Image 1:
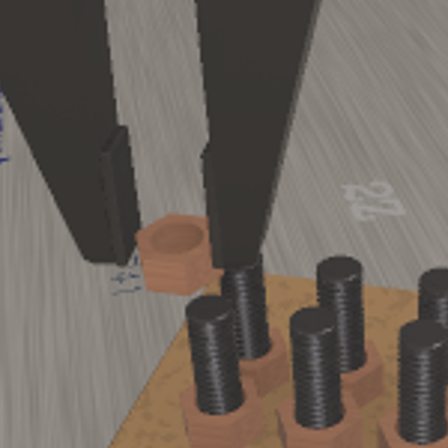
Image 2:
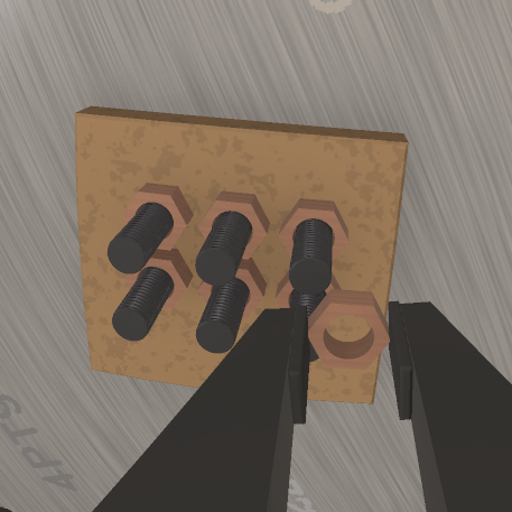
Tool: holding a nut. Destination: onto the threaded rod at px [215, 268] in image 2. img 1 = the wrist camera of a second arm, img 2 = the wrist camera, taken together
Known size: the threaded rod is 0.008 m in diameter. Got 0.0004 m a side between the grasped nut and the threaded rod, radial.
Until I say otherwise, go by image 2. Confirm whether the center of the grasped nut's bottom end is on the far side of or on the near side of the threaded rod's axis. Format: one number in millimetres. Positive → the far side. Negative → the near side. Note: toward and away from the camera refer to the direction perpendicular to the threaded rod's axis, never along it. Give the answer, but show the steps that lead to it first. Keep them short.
Image 2: leading end at [348, 321], threaded rod at [215, 268]
Image 1: leading end at [181, 270], threaded rod at [313, 319]
Let g be the gap along the axis, d the offset away from image 2's camera, and s the offset to the right in image 2
s ≈ 25.6 mm
In image 2 it looks -0.6 mm out along the axis: 0.47 g + 0.85 d - 0.22 s = -0.6
In image 1 it looks 9.4 mm out along the axis: 0.82 g + 0.52 d + 0.23 s = 9.4
Solving: g = 0.8 mm, d = 5.5 mm
=> 5.5
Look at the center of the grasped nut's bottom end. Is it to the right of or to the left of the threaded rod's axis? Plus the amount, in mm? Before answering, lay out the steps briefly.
Leading end at [348, 321], threaded rod at [215, 268]
Gap along the axis ≈ 0.8 mm
Pushed straight on, it lands at [348, 319]
Its miss has a component of 140.4 px right
Scale that way ≈ 5.48 px/mm
Offset = 140.4 / 5.48 = 25.6 mm
=> 25.6 mm right
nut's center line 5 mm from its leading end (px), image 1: [178, 246]
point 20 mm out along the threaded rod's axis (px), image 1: [307, 206]
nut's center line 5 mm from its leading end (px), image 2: [348, 333]
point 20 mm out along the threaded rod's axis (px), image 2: [190, 323]
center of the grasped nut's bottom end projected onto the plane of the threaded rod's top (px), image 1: [182, 274]
